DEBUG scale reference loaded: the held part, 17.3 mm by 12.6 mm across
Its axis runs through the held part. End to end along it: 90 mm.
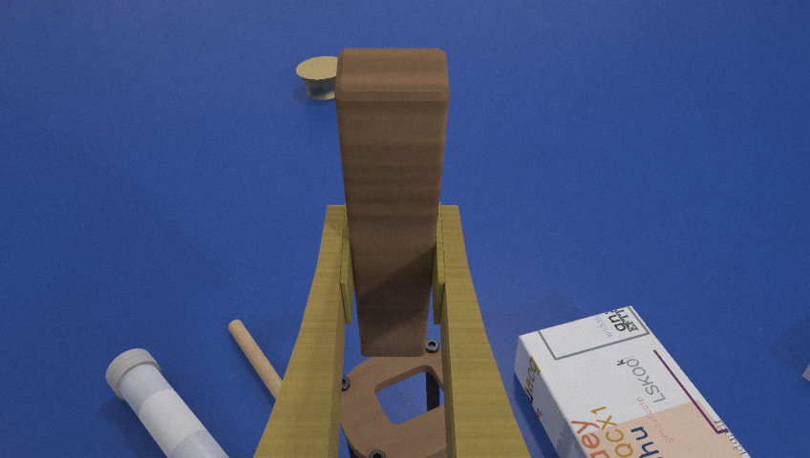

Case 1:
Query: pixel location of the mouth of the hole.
[411, 393]

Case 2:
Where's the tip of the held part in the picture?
[393, 337]

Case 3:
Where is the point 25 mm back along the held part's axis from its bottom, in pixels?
[392, 289]

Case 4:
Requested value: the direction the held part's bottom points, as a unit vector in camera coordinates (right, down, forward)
[0.00, 0.61, 0.79]

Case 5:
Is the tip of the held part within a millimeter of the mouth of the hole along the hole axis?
no

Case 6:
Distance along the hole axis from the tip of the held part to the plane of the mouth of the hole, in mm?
34.2 mm

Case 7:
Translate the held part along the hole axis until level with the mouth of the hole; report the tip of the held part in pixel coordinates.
[399, 405]

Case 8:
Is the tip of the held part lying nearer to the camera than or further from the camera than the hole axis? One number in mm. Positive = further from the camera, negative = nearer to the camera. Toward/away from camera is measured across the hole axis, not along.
-4.1

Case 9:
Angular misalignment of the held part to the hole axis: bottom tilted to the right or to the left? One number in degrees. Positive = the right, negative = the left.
-2

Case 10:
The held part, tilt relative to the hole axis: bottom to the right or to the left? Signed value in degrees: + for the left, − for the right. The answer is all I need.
2

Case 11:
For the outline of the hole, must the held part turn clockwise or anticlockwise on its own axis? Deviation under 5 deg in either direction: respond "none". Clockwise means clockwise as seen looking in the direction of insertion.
anticlockwise

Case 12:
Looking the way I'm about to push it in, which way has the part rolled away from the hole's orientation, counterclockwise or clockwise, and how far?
Clockwise, 25°.

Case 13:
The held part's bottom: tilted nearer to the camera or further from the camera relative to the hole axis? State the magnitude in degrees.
further, 12 deg

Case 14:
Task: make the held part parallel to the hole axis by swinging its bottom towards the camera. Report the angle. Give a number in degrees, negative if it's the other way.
12
